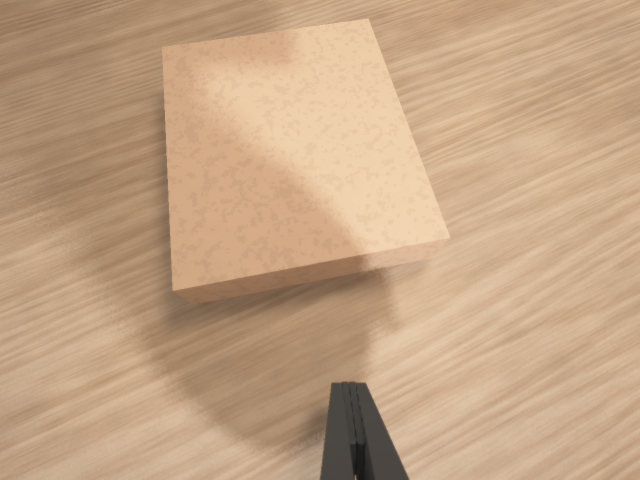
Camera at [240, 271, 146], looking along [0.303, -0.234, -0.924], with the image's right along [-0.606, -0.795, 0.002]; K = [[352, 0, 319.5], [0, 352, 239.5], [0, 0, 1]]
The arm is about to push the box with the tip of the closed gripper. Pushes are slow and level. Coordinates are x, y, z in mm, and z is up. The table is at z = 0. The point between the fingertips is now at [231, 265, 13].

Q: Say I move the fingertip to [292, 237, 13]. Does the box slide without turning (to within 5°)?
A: Yes

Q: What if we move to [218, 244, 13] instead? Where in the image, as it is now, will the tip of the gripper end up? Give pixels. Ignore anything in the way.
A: [417, 390]

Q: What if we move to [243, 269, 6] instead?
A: [318, 375]

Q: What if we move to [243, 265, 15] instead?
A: [326, 367]

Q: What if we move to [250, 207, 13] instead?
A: [429, 259]
